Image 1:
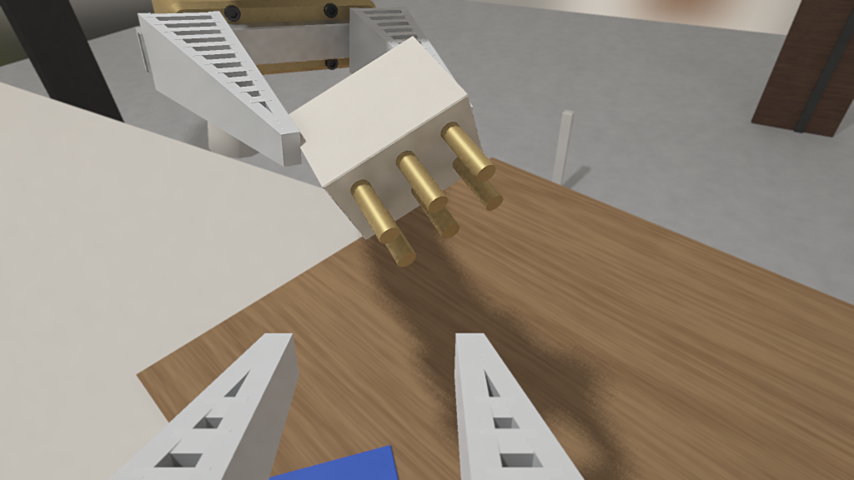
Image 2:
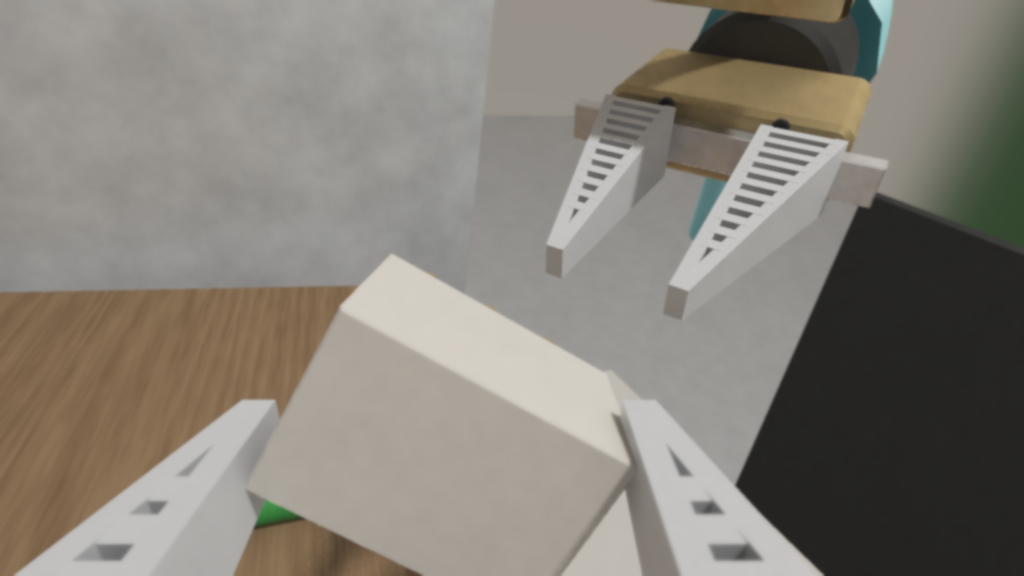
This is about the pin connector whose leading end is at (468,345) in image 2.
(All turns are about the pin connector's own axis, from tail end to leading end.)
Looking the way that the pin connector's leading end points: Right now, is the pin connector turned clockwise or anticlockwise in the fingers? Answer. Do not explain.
clockwise
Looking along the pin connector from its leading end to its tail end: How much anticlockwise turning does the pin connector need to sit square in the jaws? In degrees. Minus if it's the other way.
-30
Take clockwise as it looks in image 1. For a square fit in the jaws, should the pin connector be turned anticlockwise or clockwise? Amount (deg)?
clockwise, 30°
